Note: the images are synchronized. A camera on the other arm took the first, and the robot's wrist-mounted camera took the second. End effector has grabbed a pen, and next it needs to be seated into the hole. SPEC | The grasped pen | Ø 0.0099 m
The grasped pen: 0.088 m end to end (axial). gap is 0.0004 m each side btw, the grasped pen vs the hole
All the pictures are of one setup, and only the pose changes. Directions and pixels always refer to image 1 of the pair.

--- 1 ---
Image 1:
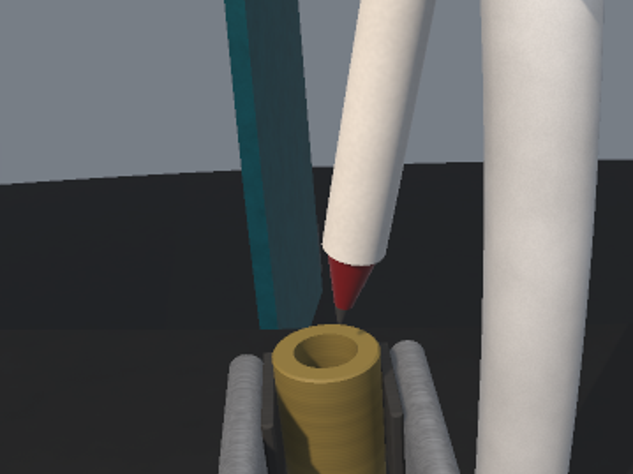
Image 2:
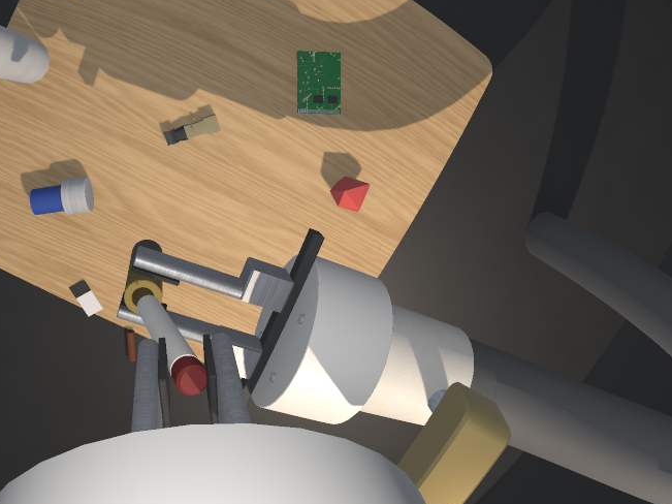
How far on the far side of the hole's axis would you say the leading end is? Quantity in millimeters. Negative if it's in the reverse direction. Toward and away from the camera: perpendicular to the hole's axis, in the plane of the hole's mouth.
1
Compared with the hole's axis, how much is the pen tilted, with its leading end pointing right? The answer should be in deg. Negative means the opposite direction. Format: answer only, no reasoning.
-11
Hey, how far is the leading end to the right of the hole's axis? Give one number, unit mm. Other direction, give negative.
3
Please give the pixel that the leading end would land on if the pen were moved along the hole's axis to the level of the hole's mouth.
(342, 346)

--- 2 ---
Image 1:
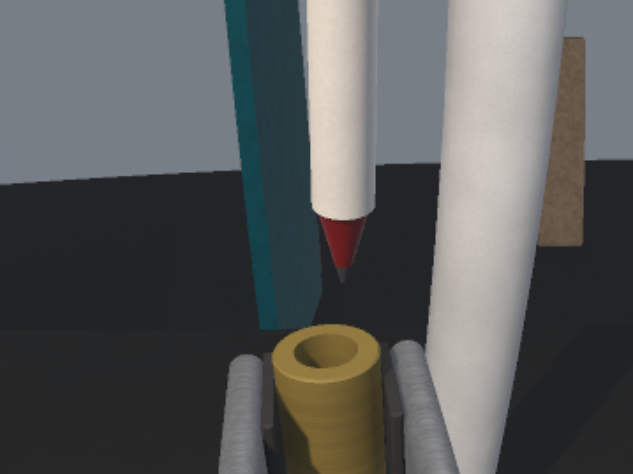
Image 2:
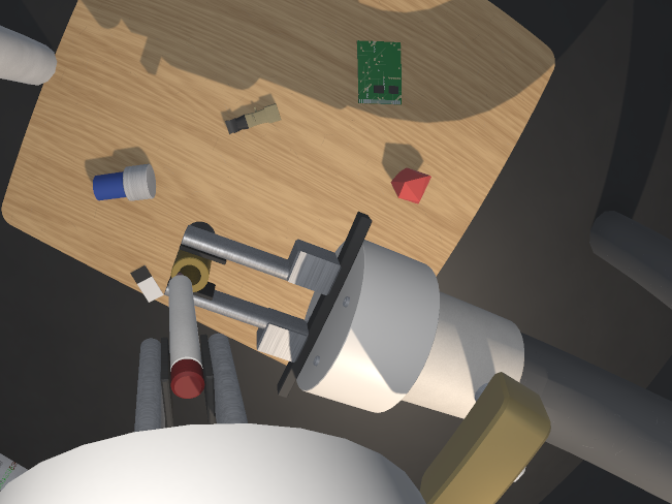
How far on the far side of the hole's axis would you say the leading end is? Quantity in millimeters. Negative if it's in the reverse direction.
5
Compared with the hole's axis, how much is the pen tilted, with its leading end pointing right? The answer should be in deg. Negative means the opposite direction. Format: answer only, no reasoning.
-3
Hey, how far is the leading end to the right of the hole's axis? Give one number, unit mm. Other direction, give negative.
4
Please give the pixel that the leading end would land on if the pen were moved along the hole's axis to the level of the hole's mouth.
(347, 332)

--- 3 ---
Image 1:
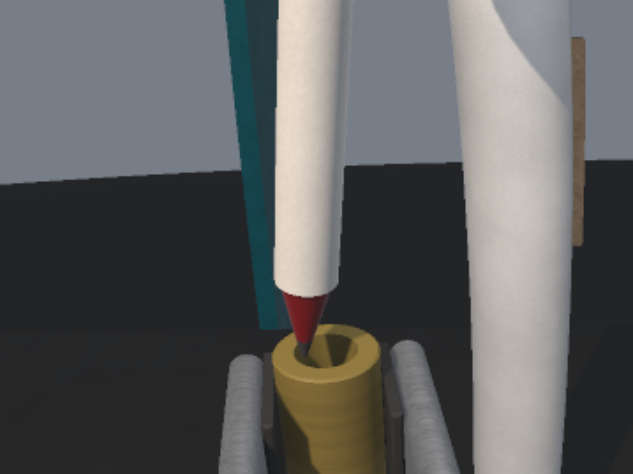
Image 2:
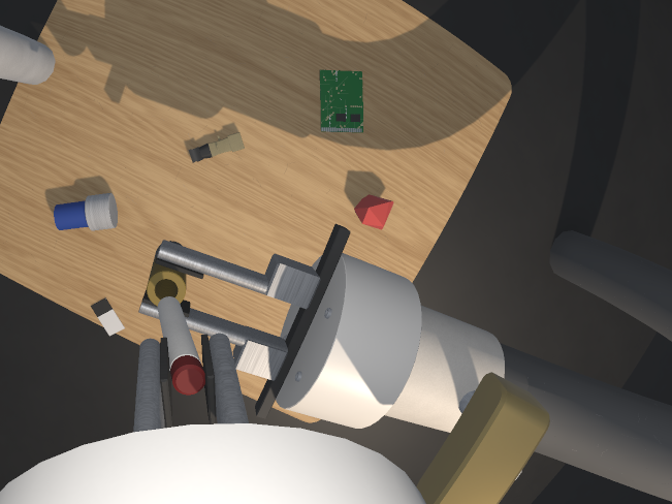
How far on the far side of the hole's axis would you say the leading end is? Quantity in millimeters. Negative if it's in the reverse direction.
-1
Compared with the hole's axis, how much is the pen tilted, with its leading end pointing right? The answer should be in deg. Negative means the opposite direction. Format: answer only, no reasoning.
-6
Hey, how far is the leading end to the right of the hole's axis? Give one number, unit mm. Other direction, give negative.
-4
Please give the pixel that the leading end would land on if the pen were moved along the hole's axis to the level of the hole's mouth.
(304, 356)

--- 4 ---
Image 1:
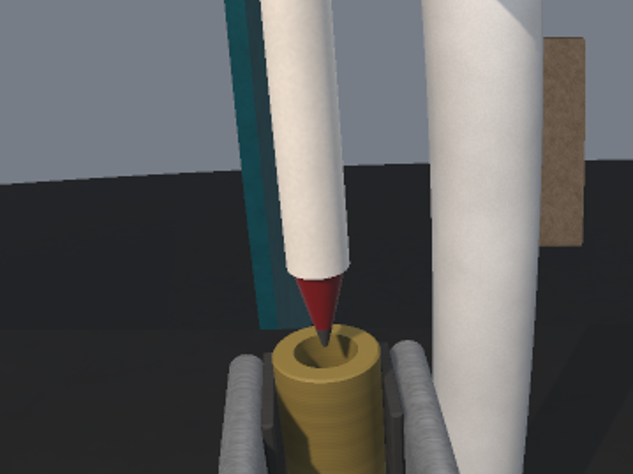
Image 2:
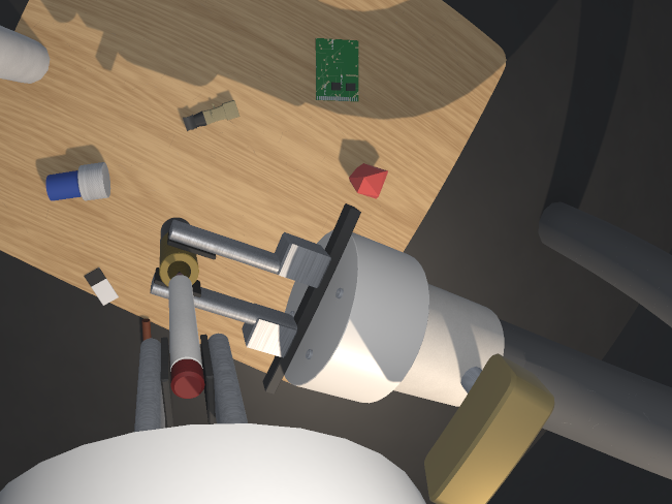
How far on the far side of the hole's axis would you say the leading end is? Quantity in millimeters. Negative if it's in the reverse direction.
0
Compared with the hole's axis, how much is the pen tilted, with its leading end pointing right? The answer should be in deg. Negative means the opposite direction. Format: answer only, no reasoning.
0
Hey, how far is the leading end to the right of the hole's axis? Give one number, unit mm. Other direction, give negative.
0
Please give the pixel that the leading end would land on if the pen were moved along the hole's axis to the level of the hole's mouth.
(325, 350)
